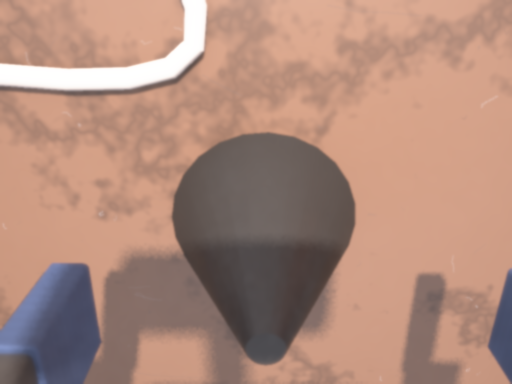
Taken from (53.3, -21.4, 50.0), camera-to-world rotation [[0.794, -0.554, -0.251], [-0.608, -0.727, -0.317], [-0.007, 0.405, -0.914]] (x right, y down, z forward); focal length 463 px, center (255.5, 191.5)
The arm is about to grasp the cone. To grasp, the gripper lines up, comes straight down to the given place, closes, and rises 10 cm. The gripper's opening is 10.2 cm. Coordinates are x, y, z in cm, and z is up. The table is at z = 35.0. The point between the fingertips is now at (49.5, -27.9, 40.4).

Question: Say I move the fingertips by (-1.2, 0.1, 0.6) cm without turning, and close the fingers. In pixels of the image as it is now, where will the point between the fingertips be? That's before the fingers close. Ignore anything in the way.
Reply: (256, 343)

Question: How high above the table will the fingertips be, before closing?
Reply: 6.0 cm

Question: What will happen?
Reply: It's held firmly, and lifts cleanly.

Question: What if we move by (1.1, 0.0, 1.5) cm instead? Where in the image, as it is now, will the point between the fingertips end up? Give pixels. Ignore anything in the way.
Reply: (341, 325)

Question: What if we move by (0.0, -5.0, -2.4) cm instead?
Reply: (377, 359)

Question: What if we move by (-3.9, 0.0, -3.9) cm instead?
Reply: (198, 290)

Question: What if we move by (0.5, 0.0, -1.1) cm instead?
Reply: (307, 273)

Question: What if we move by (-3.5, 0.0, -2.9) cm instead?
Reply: (203, 304)
